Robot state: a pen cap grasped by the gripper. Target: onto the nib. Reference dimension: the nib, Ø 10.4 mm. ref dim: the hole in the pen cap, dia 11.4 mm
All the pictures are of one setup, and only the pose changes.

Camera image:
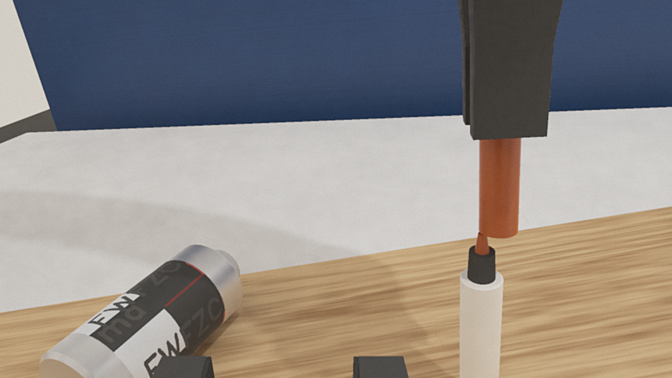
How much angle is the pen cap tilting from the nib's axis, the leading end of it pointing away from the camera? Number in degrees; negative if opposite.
-6
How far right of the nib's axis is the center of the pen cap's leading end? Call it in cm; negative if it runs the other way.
0.5
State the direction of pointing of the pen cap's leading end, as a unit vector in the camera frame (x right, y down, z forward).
[0.09, 0.95, 0.31]
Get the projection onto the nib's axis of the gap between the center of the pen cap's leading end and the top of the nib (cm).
0.1 cm

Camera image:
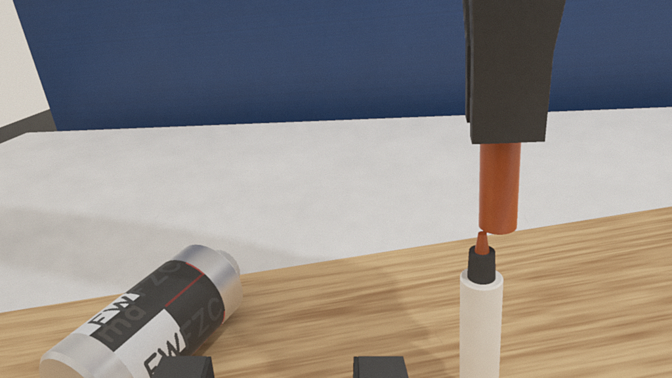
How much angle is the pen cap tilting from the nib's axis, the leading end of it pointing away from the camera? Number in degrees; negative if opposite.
-1
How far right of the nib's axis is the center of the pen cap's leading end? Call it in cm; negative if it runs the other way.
0.5
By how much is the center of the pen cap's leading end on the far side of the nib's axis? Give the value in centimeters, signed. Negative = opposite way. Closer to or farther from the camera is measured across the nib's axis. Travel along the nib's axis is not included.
0.5
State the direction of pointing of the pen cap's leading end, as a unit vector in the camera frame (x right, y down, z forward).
[0.10, 0.92, 0.38]
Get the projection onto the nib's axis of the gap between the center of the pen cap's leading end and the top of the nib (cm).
0.0 cm
